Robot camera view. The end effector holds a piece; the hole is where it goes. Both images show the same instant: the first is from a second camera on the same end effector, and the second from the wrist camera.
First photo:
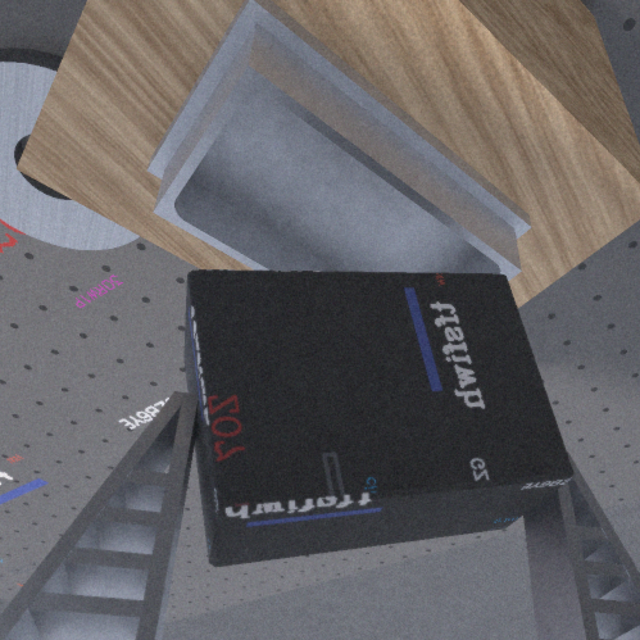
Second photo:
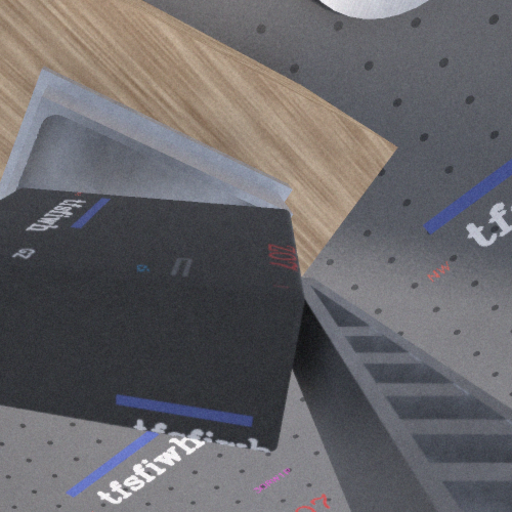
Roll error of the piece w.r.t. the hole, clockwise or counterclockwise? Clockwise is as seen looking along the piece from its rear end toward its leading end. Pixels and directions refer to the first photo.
Counterclockwise
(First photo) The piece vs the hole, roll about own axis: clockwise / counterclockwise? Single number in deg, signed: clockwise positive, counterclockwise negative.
-25
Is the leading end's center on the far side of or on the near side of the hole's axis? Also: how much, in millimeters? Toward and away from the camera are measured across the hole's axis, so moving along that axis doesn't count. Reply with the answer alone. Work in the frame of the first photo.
Far side, 0.4 mm
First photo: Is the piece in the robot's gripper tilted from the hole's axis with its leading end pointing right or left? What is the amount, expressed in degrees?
Left, 13°
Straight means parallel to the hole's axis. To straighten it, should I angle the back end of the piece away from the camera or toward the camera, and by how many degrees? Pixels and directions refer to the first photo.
Toward the camera, 10 degrees
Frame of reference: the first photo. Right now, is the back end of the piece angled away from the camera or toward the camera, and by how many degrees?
Away from the camera, 10 degrees
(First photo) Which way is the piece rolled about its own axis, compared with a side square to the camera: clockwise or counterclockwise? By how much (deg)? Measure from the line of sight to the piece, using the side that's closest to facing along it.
Clockwise, 21°
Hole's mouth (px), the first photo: (346, 243)
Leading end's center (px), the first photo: (343, 315)
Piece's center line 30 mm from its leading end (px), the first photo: (388, 513)
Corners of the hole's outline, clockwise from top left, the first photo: (253, 83), (508, 271), (408, 349), (167, 211)
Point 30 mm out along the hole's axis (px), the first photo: (341, 398)
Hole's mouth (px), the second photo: (140, 223)
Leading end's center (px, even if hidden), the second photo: (144, 257)
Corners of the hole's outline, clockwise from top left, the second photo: (47, 108), (281, 217), (215, 315), (1, 228)
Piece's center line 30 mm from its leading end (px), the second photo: (94, 346)
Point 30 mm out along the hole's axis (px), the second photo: (149, 310)
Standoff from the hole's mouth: 14.9 mm
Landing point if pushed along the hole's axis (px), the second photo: (140, 221)
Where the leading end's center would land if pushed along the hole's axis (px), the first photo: (345, 245)
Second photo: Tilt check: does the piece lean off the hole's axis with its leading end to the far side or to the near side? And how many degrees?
Far side, 9°
